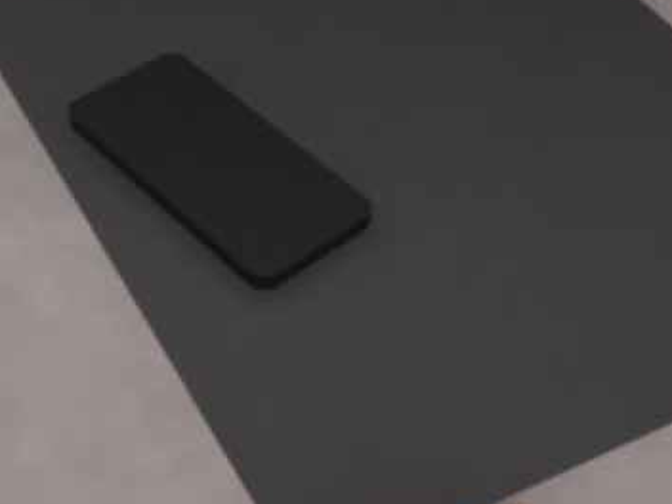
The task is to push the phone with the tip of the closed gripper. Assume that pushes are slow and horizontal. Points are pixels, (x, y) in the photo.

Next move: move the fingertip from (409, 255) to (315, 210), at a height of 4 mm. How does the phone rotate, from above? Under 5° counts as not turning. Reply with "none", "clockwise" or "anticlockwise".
none
